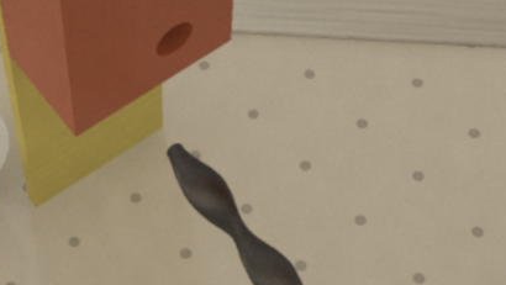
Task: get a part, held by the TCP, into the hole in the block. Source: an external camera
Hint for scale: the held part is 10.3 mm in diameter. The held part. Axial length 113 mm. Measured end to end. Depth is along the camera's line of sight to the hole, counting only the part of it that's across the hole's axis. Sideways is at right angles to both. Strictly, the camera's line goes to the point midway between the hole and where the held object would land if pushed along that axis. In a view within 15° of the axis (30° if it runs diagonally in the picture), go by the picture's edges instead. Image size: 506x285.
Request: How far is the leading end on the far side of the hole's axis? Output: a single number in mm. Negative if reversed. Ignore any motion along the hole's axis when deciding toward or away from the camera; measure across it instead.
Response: 24.4

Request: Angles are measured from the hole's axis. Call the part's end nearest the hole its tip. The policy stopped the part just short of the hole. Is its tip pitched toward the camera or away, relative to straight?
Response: Its tip is pitched toward the camera.

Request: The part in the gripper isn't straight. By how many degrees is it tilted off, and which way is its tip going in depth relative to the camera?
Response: 6.1°, tip toward the camera

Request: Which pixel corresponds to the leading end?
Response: (174,150)

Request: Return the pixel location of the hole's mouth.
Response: (174,39)

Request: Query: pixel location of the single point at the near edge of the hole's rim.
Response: (167,31)

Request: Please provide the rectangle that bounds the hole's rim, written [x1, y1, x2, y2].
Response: [156, 22, 192, 56]

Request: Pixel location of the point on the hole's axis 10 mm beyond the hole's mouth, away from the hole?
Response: (200,67)

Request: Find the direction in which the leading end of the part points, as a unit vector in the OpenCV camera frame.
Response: [-0.55, -0.71, 0.44]

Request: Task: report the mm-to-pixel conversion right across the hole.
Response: 4.3

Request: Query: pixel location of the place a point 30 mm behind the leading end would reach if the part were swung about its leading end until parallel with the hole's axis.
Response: (252,240)

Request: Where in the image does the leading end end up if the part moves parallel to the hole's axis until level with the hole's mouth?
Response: (148,120)

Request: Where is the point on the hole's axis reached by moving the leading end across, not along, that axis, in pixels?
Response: (202,69)
